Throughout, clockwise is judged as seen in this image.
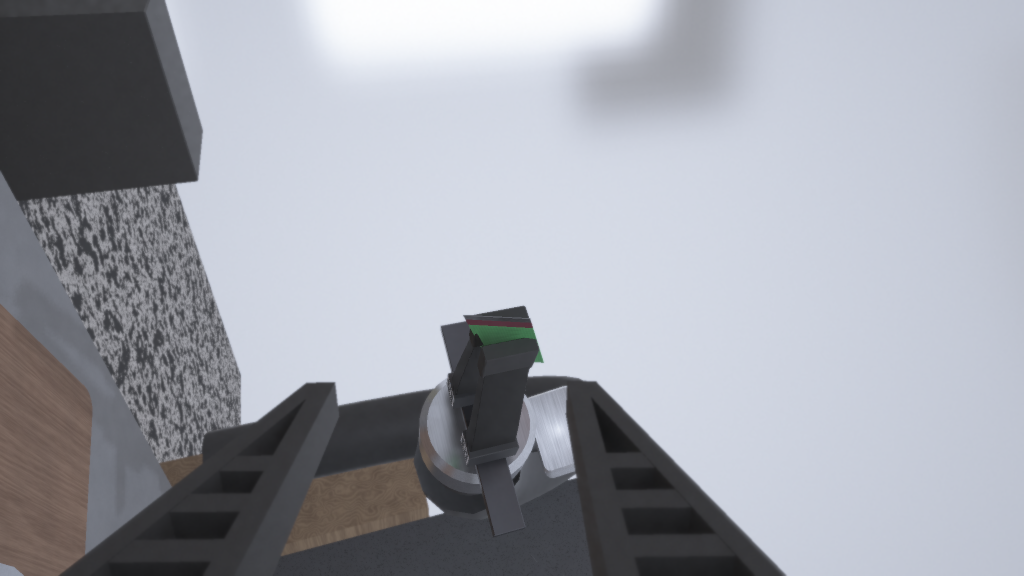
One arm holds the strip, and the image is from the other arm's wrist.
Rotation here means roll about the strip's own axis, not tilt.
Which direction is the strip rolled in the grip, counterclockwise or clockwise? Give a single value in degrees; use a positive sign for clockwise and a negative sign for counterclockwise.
23
